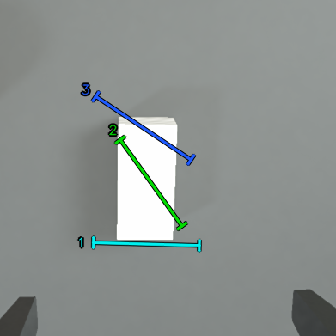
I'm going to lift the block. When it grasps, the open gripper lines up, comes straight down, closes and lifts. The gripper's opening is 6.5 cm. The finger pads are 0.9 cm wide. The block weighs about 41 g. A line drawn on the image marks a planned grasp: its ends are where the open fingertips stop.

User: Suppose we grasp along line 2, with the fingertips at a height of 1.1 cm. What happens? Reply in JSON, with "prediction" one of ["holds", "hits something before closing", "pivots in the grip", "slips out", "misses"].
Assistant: {"prediction": "hits something before closing"}
